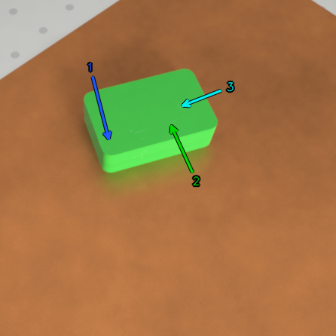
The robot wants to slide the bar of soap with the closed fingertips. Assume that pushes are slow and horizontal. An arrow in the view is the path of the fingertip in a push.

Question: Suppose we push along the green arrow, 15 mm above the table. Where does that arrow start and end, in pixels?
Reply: From (192, 171) to (171, 126)

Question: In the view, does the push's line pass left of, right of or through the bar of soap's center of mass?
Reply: Right of it

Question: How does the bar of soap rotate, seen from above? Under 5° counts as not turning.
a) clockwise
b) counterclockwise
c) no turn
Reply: b
